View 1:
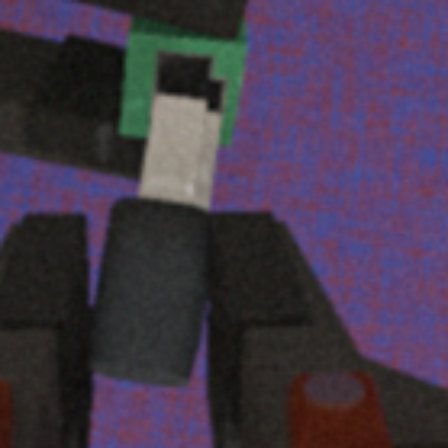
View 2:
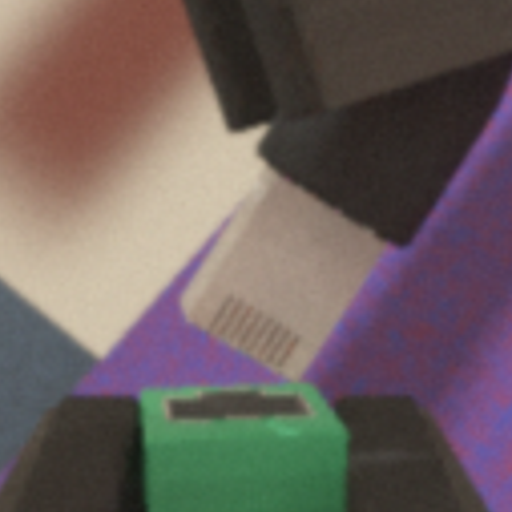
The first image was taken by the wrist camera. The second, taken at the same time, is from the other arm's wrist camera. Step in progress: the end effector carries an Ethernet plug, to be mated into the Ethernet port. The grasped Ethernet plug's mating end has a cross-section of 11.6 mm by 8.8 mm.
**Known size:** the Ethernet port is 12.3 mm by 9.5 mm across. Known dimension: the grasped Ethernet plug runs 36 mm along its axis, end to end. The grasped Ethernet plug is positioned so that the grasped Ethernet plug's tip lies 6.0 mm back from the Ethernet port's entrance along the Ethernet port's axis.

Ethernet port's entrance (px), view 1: (181, 92)
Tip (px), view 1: (180, 115)
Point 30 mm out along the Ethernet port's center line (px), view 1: (174, 226)
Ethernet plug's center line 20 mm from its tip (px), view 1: (159, 254)
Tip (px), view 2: (236, 342)
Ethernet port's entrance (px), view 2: (236, 407)
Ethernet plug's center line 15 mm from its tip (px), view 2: (327, 201)
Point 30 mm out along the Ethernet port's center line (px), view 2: (232, 72)
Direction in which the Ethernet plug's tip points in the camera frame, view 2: [-0.54, 0.83, 0.14]
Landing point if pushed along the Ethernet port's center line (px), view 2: (237, 407)
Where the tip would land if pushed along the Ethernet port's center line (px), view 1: (182, 93)
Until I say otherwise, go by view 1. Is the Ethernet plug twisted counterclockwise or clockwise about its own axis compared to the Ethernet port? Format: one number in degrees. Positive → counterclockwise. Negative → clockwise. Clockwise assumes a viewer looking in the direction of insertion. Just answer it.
2
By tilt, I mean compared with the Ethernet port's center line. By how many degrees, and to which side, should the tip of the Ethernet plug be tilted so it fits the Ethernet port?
5° to the left
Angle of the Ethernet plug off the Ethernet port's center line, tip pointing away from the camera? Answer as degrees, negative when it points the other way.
-33
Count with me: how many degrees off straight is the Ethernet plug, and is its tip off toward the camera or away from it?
33 degrees, toward the camera.
